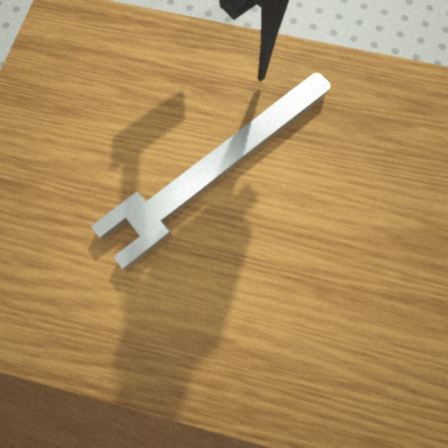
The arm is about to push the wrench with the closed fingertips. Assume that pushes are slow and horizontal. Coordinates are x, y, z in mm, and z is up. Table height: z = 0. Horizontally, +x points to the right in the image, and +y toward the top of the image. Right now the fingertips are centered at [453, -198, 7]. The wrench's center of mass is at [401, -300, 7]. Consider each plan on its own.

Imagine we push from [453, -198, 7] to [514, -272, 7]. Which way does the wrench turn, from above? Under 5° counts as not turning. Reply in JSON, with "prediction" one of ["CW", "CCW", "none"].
{"prediction": "CW"}

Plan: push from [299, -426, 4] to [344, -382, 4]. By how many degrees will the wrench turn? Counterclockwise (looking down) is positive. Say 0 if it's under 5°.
0
